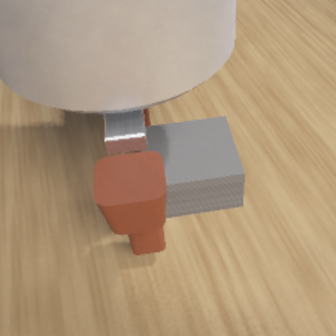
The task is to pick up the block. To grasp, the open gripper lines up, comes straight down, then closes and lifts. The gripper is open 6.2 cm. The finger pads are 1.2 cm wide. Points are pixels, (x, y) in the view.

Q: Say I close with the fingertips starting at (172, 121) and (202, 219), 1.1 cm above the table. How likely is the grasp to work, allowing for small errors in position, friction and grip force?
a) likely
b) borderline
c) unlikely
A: a
